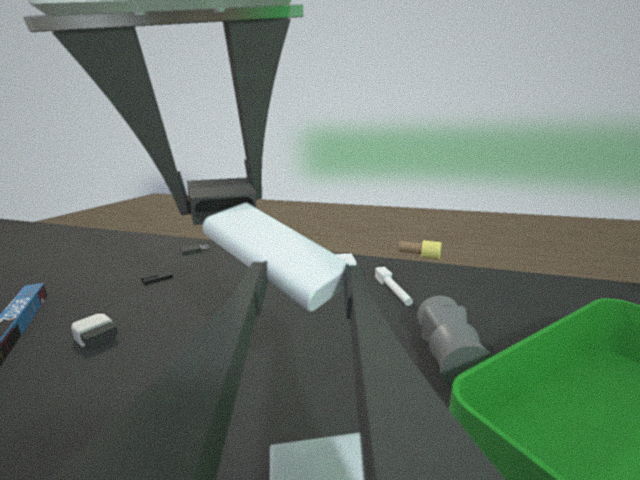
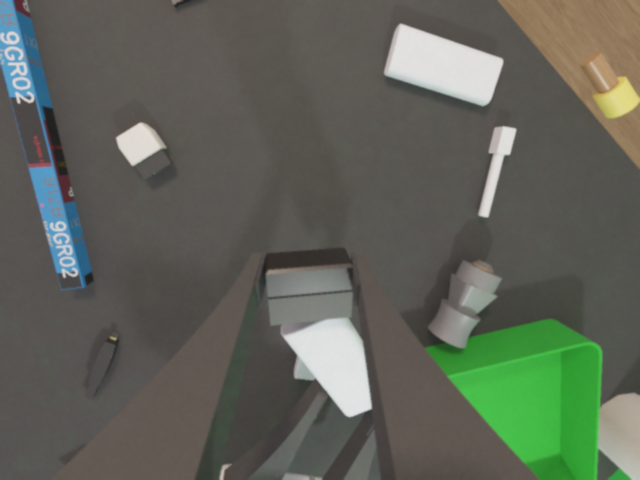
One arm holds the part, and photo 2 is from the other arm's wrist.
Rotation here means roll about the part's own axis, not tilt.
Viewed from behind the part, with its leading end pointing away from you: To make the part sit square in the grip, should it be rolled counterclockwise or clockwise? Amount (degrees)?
counterclockwise, 4°
